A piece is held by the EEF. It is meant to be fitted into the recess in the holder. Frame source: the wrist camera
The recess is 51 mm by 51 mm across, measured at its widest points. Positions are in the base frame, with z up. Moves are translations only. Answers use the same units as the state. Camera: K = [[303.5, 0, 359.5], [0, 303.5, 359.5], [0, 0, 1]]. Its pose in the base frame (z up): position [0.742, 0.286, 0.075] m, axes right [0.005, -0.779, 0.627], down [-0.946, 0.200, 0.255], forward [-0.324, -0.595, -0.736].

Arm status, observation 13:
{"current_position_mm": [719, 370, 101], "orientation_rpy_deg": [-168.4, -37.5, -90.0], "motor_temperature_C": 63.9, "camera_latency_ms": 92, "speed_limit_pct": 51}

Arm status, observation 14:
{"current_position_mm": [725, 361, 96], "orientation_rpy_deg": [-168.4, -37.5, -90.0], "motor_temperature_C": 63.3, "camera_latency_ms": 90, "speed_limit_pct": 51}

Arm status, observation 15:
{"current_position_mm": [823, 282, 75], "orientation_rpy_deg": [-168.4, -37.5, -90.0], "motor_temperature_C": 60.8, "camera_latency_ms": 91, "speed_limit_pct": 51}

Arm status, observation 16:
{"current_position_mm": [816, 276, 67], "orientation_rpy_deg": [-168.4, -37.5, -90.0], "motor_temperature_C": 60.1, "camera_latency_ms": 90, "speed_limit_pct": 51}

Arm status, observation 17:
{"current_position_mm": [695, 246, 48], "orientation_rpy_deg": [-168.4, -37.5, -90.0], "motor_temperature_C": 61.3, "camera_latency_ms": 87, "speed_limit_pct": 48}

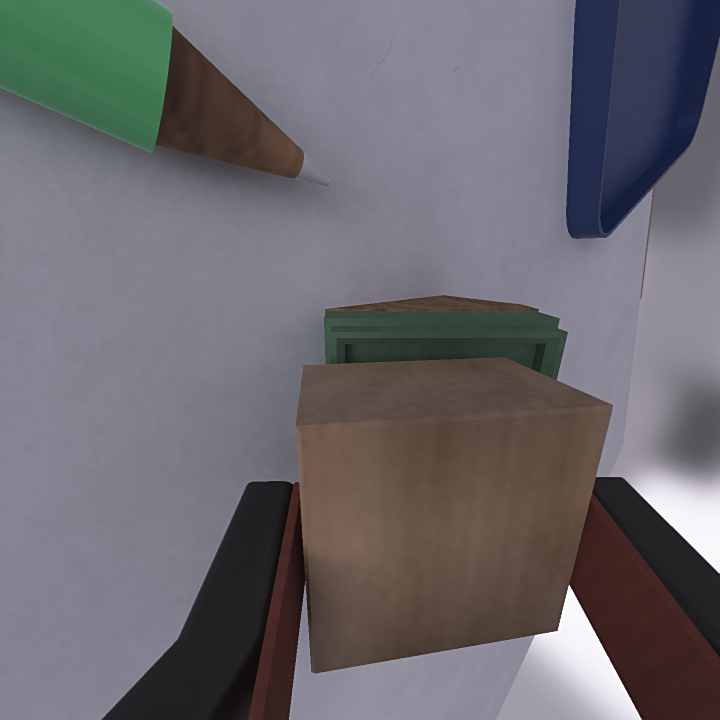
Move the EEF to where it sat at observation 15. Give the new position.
[823, 282, 75]
